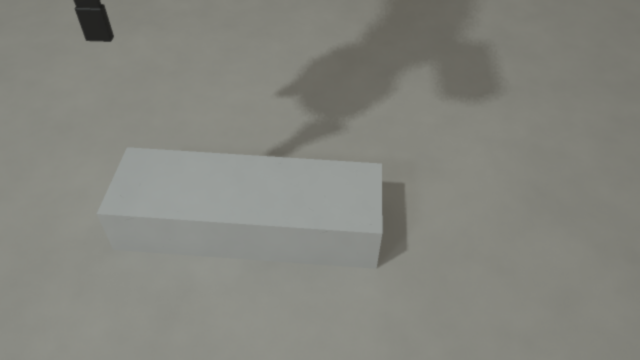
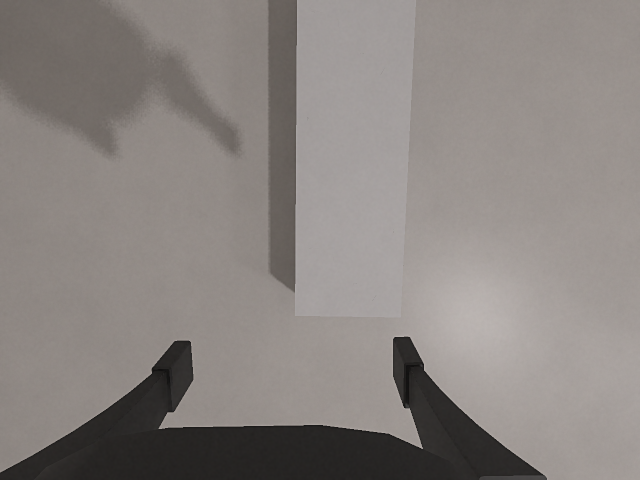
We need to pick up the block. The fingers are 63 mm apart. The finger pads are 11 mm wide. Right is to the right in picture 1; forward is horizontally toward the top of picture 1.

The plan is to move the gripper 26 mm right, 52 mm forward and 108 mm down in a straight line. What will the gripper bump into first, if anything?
Nothing
